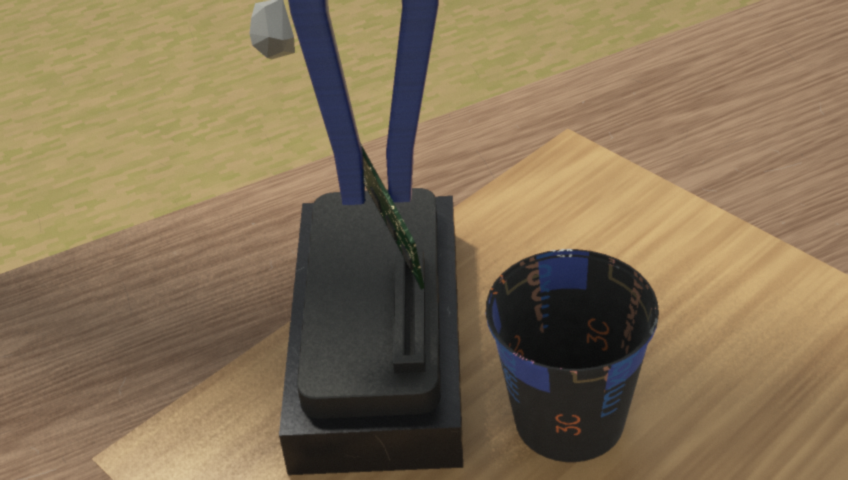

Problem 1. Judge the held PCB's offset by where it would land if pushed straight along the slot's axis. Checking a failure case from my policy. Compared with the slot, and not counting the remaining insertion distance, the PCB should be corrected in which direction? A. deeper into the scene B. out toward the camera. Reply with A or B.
B

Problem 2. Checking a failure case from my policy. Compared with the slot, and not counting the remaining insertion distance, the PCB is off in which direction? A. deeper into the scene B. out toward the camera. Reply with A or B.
A

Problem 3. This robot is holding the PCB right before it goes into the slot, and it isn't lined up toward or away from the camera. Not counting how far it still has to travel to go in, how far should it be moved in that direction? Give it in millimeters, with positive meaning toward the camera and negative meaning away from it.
+4 mm

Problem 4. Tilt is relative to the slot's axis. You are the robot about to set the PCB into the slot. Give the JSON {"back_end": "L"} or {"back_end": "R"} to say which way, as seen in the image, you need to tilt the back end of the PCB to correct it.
{"back_end": "R"}

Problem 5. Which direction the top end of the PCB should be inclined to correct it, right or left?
It should be inclined to the right.

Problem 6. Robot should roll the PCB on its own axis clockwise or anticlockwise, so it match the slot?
clockwise

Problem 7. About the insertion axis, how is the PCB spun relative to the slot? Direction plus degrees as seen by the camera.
CCW 23.9°

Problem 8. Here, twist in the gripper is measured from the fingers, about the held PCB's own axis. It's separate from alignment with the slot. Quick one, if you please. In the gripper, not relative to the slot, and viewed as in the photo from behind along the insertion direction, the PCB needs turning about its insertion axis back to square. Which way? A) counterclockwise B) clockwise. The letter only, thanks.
B

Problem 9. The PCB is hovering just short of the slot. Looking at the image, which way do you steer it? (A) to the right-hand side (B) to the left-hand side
A

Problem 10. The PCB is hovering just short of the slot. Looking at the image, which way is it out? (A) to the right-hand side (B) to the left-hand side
B

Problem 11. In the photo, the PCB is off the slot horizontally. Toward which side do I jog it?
The right side

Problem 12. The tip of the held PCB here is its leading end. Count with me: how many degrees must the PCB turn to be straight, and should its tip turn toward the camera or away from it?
20.6 degrees, toward the camera.

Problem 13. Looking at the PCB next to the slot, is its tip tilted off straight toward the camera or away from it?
Its tip is tilted off away from the camera.
